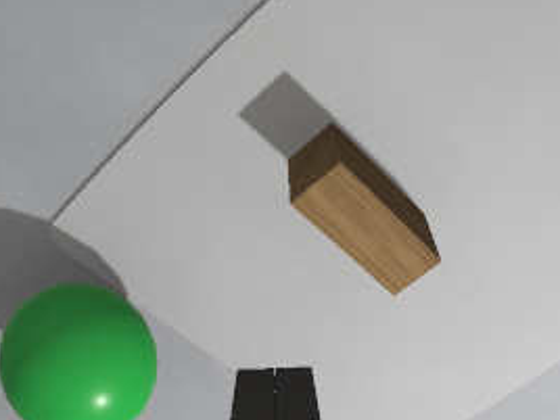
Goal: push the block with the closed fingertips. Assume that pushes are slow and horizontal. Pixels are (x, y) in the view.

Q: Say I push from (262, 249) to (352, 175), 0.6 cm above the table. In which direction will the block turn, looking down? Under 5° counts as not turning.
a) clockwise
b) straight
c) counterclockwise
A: a
